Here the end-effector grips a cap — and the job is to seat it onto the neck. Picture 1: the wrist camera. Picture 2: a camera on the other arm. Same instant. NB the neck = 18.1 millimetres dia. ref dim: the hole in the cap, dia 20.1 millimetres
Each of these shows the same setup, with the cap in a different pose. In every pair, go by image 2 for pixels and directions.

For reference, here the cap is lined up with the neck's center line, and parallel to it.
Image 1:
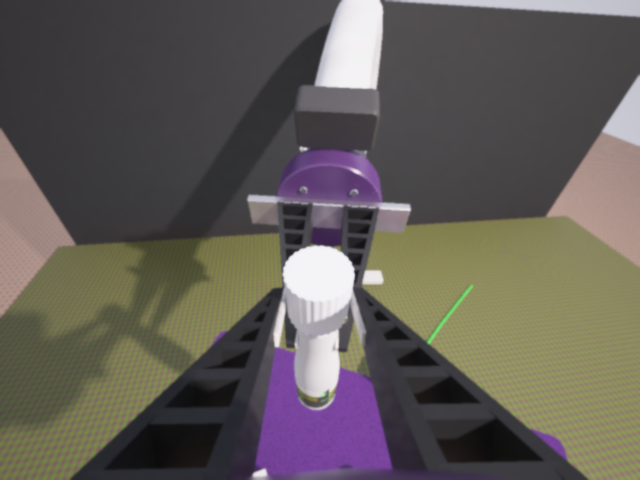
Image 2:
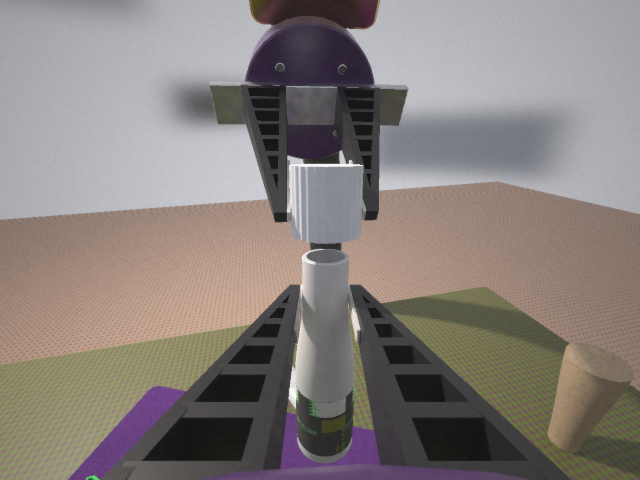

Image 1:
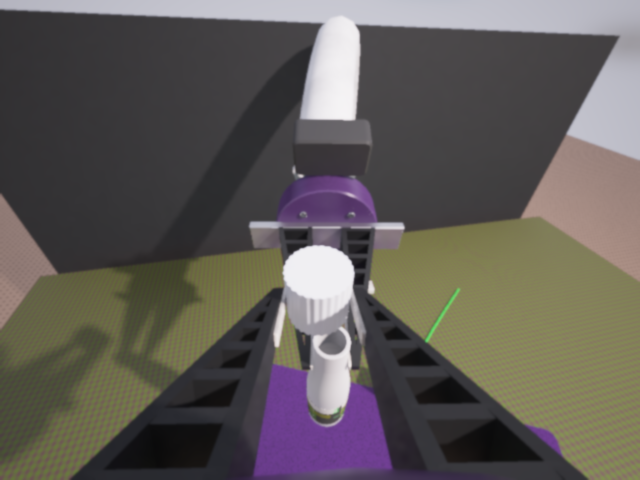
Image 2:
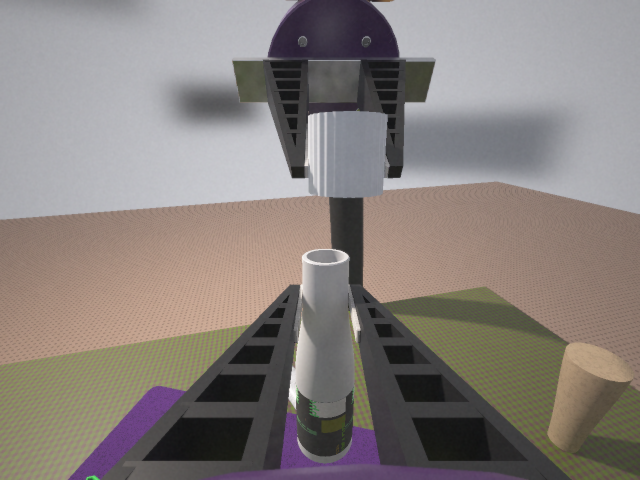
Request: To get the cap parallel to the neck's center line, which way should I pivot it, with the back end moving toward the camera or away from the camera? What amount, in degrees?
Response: 0°
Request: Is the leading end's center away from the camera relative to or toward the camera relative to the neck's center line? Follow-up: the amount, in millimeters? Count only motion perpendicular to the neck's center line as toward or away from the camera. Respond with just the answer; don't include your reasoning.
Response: toward, 2 mm
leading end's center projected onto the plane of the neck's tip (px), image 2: [343, 257]

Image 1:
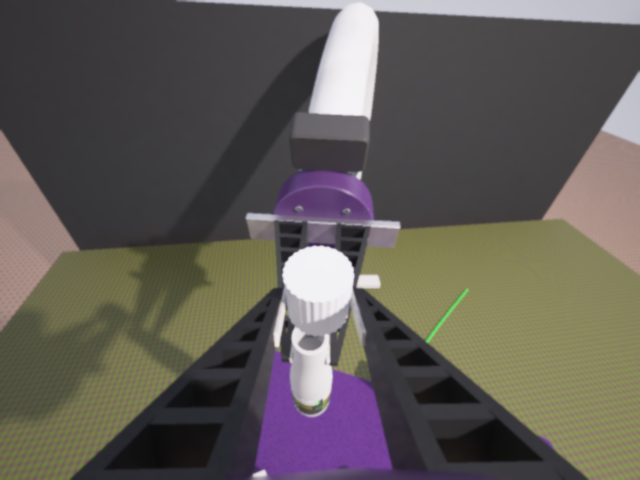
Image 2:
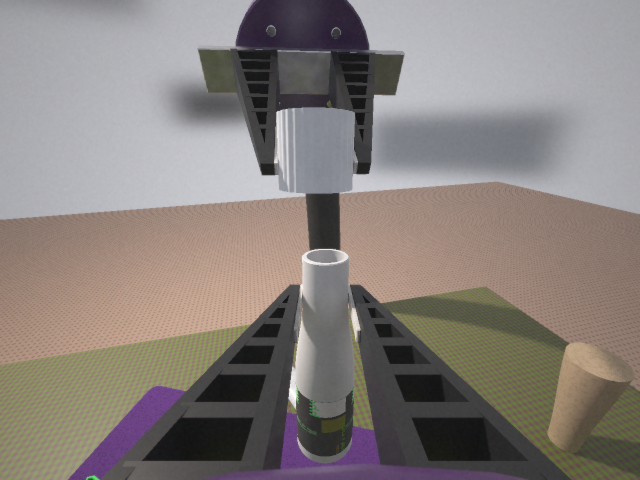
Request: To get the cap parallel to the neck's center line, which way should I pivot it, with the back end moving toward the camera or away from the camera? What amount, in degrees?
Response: toward, 1°
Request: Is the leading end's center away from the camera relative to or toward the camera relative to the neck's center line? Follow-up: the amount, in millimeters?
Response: toward, 1 mm
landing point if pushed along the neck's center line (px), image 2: [315, 256]
